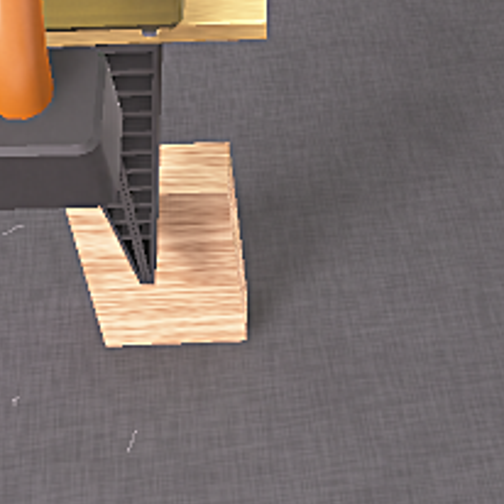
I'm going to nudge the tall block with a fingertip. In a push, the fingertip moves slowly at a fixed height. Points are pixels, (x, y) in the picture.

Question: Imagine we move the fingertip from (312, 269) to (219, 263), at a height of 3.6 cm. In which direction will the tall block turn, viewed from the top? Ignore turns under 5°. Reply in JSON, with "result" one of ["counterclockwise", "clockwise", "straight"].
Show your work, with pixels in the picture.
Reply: In the picture, it goes mostly left.
The center of mass is at (163, 250). Projected to the push's height, it's at (165, 260).
The push's line passes through the center of mass.
Pushing left, through the center of mass, slides it with almost no turn.
Answer: {"result": "straight"}
